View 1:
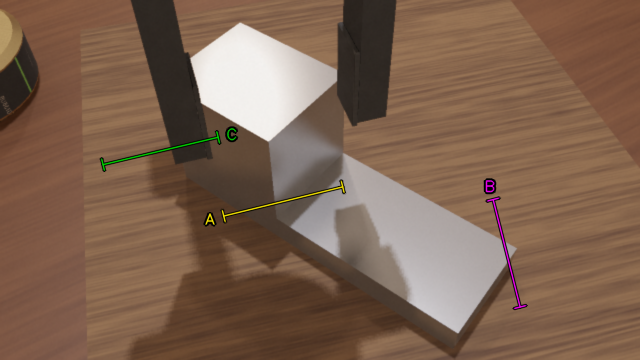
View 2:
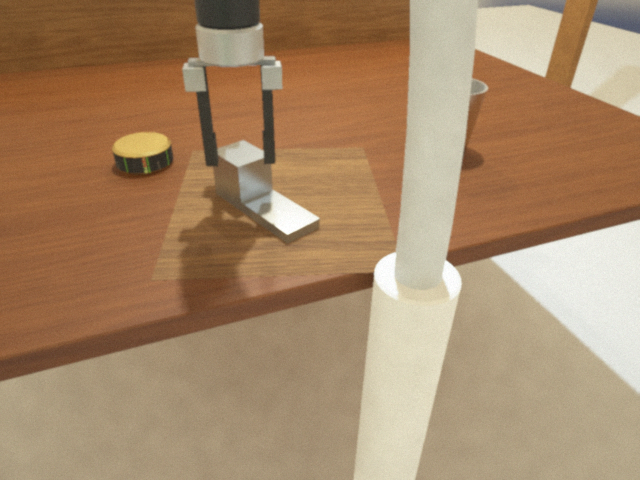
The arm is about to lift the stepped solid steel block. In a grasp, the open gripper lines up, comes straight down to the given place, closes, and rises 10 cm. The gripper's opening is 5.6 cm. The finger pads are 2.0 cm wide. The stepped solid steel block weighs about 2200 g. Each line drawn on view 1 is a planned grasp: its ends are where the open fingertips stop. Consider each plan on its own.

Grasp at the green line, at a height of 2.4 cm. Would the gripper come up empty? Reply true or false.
true

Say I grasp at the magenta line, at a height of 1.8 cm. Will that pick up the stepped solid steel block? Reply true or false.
false
